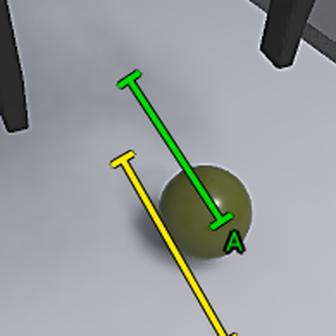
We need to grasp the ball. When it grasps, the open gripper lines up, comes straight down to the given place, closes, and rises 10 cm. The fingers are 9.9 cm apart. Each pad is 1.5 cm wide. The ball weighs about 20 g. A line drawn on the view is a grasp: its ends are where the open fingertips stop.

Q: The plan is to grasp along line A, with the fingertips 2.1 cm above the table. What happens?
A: A finger hits the ball on the way in.
